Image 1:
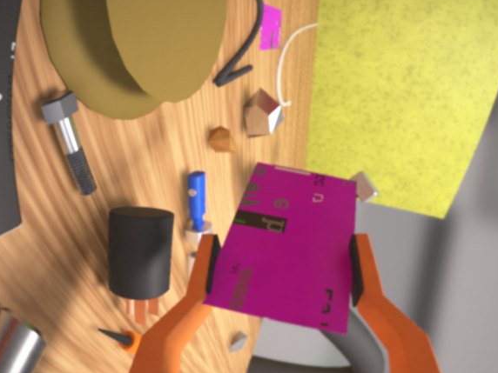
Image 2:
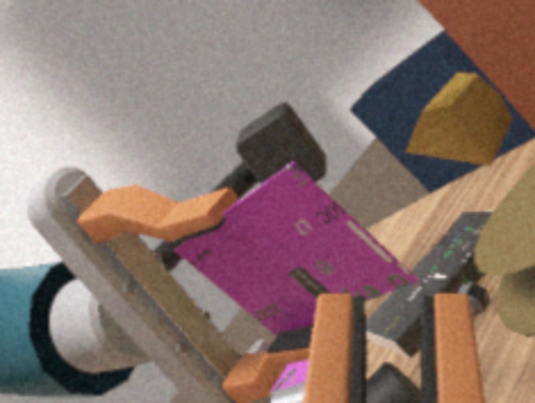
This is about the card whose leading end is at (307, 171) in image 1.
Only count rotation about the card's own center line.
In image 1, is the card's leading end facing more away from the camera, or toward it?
away
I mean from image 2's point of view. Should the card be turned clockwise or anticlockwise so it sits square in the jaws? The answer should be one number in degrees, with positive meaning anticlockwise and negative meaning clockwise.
-5
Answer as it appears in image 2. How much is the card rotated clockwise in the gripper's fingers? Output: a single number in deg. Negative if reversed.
-5
